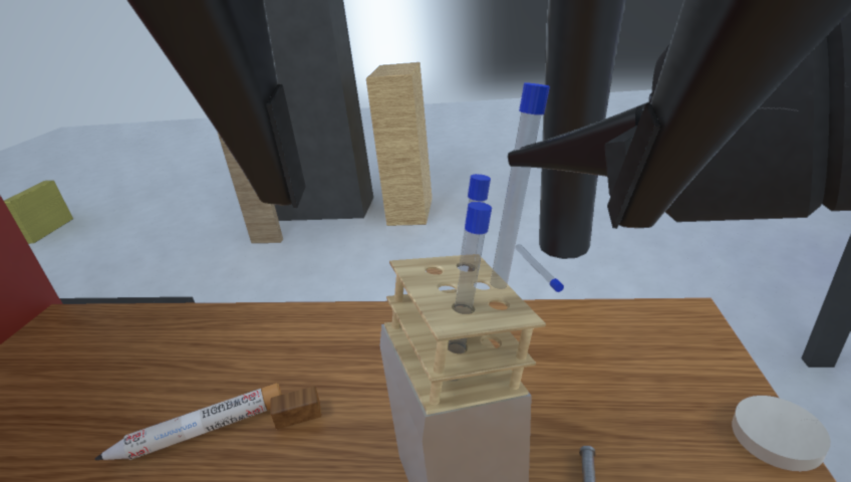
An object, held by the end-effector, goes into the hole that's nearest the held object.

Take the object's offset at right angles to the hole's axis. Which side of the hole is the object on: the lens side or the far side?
the far side
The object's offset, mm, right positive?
-2 mm
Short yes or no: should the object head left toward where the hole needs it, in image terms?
No
